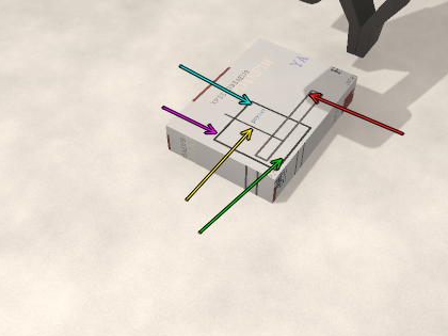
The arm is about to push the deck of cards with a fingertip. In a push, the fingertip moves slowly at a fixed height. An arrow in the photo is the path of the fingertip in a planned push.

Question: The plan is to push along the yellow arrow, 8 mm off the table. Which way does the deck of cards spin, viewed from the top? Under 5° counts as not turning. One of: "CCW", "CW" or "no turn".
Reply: no turn
